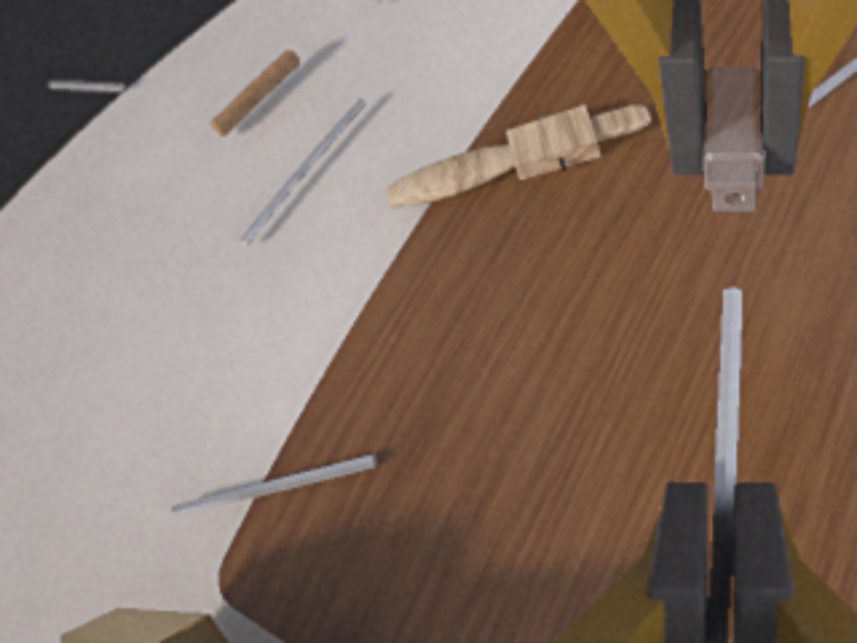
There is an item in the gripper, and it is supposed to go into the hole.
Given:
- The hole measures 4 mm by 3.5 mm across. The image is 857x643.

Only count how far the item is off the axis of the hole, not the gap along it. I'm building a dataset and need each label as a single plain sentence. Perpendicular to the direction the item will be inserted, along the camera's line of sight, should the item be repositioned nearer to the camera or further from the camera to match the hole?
It should be repositioned further from the camera.
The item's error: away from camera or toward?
Toward the camera.
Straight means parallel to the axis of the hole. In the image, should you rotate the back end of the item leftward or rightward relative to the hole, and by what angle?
Rightward, 2°
